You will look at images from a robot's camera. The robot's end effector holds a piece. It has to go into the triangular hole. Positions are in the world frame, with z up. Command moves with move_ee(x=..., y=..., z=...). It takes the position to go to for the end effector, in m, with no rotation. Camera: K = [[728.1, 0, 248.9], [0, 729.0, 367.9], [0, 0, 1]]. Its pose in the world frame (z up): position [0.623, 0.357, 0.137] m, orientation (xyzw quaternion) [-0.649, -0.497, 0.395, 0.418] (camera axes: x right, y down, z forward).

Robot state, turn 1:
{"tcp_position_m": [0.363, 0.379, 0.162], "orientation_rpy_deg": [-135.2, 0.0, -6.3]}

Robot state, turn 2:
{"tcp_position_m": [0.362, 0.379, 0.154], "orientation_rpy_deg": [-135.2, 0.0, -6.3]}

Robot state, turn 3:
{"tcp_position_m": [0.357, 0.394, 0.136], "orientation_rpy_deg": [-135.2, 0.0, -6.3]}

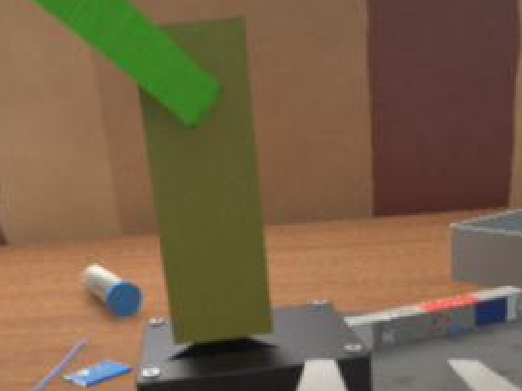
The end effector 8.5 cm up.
move_ee(x=0.357, y=0.394, z=0.221)
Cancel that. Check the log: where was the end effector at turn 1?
[0.363, 0.379, 0.162]
